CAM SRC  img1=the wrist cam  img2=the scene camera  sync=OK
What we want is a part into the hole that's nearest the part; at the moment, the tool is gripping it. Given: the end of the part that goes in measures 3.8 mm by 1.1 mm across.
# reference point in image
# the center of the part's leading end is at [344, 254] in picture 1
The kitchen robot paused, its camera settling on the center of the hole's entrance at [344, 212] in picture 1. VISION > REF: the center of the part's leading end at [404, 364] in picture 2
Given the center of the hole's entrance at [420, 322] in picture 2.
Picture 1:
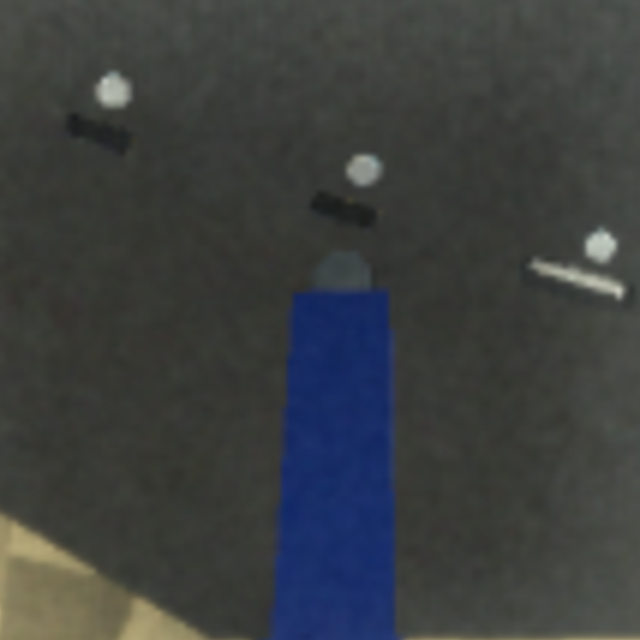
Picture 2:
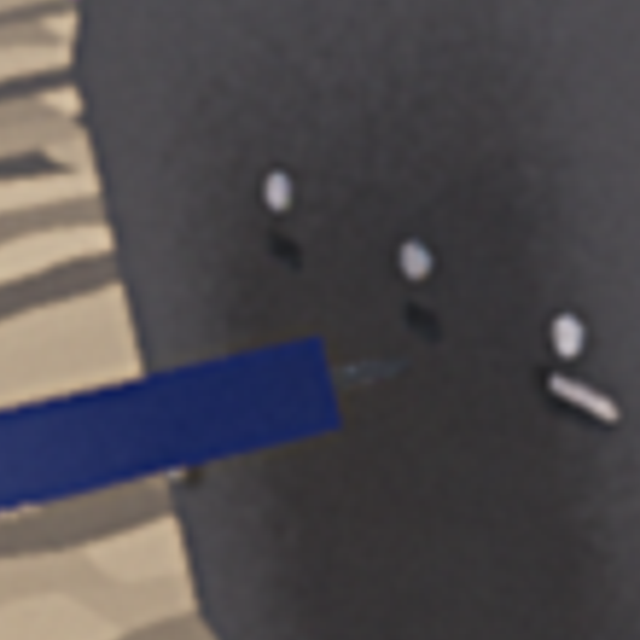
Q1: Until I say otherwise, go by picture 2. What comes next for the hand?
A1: Swing the part's back end 2.3° away from the camera, pivoting on its tip. Roll it 22.5° clockwise, as seen from its back end. Shift the part 2.2 mm up in the image. Then slide it straight in.
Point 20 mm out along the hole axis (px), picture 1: [325, 422]
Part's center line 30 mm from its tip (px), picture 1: [336, 593]
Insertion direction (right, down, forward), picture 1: [0.04, -0.75, 0.66]
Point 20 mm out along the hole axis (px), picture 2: [117, 388]
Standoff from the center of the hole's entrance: 1.6 mm
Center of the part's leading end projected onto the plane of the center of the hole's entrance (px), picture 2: [427, 358]
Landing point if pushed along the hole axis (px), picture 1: [345, 239]

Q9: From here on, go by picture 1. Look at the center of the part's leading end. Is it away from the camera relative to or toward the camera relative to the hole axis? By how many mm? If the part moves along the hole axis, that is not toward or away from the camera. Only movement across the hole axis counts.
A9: Away, 2.2 mm

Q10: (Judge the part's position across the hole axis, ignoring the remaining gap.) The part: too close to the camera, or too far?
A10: Too far
